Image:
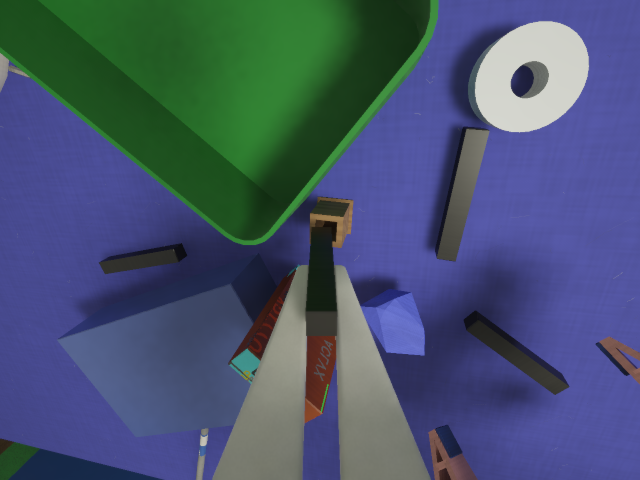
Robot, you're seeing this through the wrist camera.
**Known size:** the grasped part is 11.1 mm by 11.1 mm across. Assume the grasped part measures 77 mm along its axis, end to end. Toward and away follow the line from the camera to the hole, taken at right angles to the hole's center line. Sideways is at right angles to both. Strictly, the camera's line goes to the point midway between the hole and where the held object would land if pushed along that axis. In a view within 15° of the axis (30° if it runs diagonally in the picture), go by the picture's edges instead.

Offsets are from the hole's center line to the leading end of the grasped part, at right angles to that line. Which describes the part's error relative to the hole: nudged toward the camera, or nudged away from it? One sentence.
It's nudged away from the camera.
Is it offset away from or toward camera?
Away
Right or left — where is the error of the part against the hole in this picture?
Left
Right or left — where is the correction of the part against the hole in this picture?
Right
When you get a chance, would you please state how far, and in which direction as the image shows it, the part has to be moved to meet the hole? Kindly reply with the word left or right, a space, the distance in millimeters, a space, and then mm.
right 1.0 mm
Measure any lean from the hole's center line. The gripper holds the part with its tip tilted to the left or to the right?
The tip is tilted to the left.
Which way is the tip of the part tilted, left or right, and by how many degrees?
Left, 12 degrees
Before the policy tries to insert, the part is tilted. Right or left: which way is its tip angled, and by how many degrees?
Left, 12 degrees
